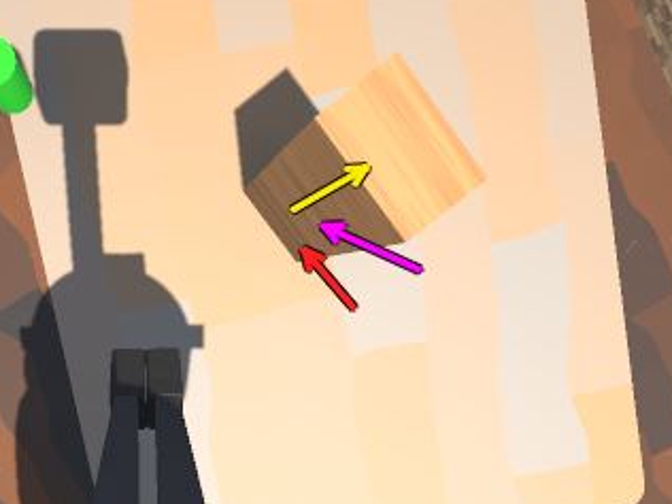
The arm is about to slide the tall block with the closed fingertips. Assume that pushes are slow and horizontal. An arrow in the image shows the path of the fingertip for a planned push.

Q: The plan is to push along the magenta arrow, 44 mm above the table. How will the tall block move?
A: It slides, and turns clockwise by about 30° (seen from above).
